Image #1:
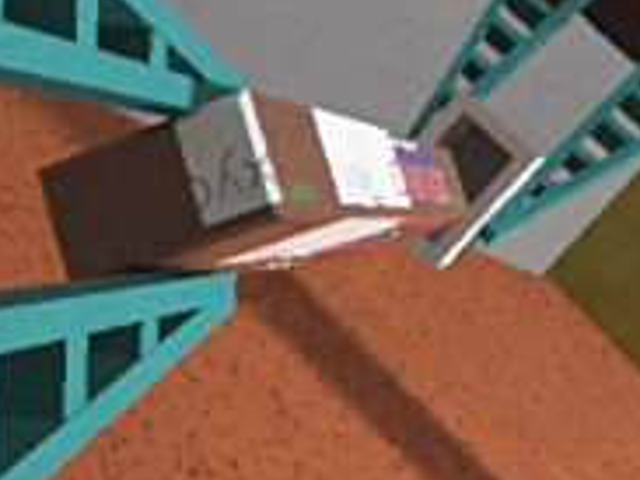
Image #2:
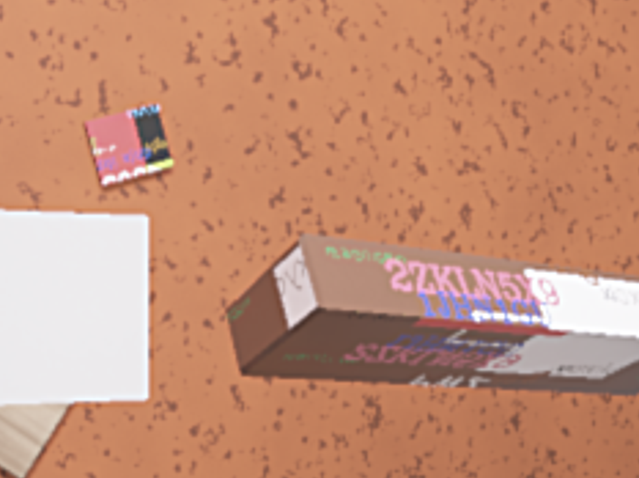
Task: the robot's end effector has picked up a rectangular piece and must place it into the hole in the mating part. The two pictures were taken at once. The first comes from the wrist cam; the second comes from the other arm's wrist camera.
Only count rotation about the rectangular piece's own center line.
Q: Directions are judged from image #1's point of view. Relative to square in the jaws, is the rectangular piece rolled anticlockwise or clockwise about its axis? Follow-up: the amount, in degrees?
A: Anticlockwise, 20°
